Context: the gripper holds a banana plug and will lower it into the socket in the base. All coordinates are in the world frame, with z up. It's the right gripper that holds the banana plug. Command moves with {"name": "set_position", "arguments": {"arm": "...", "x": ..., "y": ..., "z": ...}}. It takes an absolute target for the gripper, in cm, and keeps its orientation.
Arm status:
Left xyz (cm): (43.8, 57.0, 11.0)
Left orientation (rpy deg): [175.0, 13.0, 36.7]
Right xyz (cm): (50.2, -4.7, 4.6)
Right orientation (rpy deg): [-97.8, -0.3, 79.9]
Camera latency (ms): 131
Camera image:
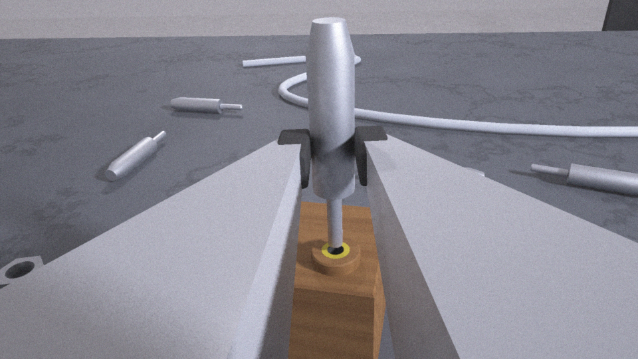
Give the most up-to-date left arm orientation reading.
[175.0, 13.0, 36.7]
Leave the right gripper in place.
{"name": "set_position", "arguments": {"arm": "right", "x": 50.2, "y": -4.7, "z": 4.6}}
